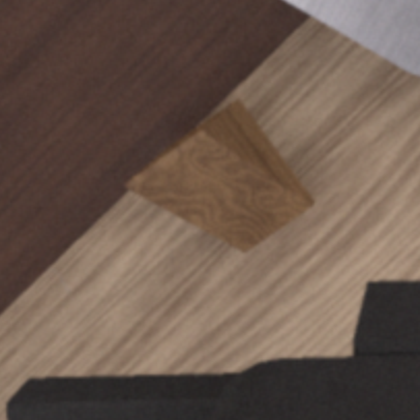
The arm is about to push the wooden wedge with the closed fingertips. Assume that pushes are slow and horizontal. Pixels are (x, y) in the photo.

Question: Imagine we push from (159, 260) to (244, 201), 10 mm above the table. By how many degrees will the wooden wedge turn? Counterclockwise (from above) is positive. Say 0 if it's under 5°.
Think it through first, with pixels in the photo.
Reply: In the photo, it goes mostly right.
The center of mass is at (221, 172).
The push's line passes below the center of mass.
Pushing right, below the center of mass, turns it counterclockwise.
Answer: 39
